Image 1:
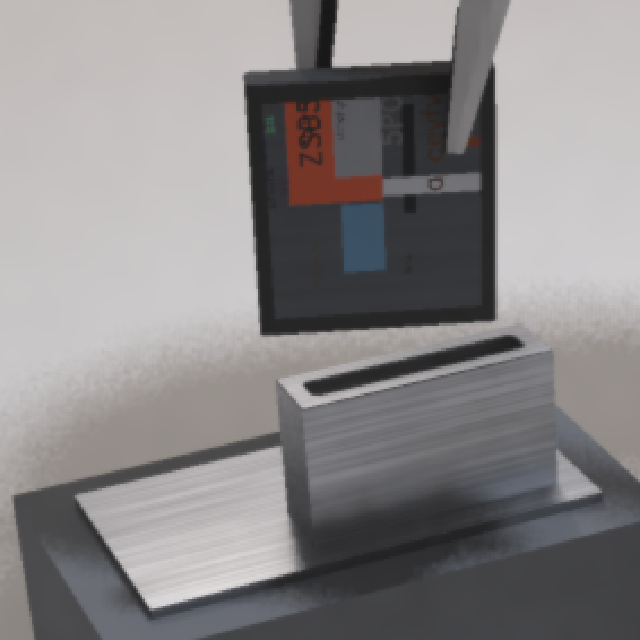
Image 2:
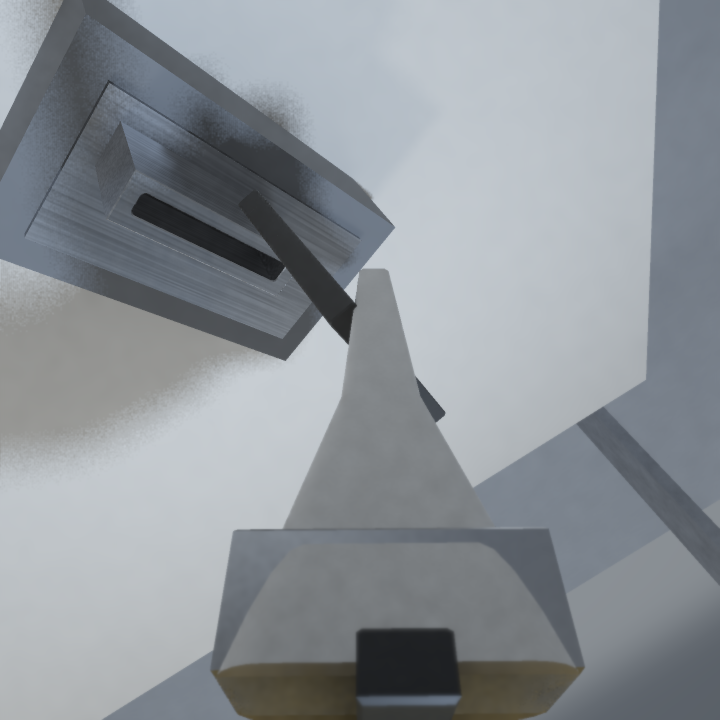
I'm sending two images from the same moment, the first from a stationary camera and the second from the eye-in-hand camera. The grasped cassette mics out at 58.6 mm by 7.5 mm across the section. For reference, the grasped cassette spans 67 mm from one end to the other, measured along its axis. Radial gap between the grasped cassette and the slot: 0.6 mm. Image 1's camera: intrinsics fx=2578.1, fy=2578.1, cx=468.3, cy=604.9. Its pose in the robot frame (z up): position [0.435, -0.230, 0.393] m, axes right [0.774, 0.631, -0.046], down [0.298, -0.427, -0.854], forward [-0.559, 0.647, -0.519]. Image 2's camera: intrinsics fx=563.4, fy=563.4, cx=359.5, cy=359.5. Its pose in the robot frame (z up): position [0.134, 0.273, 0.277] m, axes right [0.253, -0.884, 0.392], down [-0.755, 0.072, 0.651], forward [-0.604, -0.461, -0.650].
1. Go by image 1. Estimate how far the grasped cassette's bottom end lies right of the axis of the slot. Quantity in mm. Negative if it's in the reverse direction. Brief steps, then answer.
Leading end at (378, 322), slot at (415, 364)
Gap along the axis ≈ 23.0 mm
Pushed straight in, it lands at (383, 404)
Its miss has a component of 33.8 px left
Scale that way ≈ 3.9 px/mm
Offset = 33.8 / 3.9 = 8.7 mm
So: -8.7
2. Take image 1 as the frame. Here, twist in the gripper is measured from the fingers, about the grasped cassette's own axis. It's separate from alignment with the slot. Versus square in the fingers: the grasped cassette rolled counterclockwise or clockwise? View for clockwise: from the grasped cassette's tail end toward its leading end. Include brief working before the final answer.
Across its leading end, its midline runs from (260, 329) to (495, 314)
Square in the fingers, that would run from (272, 300) to (487, 344)
So it's rolled about 29° counterclockwise
So: Counterclockwise
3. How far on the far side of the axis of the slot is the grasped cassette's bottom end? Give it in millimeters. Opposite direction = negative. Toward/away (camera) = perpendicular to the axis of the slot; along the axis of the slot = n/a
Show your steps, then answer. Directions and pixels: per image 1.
Image 1: leading end at (378, 322), slot at (415, 364)
Image 2: leading end at (298, 256), slot at (216, 242)
Let g be the gap along the axis, d the offset away from image 1's camera, and s the offset to the right in image 1
s ≈ -8.7 mm
In image 1 it looks 11.1 mm out along the axis: 0.9 g + 0.44 d = 11.1
In image 2 it looks 23.5 mm across the axis (right is positive): -0.96 d - 0.28 s = 23.5
Solving: g = 23.1 mm, d = -21.9 mm
So: -21.9
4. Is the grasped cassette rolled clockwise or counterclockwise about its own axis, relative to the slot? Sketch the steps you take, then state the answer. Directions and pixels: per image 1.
Across its leading end, its midline runs from (260, 329) to (495, 314)
Matched to the slot, that would run from (267, 347) to (485, 297)
So it's rolled about 18° clockwise
So: Clockwise
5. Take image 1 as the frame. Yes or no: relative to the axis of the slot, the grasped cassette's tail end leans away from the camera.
No
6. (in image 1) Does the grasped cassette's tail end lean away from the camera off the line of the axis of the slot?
No
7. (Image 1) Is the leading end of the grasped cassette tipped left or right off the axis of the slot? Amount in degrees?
2 degrees left
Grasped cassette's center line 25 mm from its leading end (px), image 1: (375, 232)
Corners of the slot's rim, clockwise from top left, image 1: (301, 383), (512, 333), (526, 346), (314, 396)
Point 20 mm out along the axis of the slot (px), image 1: (410, 294)
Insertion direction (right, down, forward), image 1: [0.05, 0.85, 0.52]
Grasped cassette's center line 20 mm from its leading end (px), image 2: (322, 286)
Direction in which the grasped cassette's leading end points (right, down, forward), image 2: [-0.45, -0.58, 0.68]
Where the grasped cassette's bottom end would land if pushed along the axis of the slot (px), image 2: (278, 223)
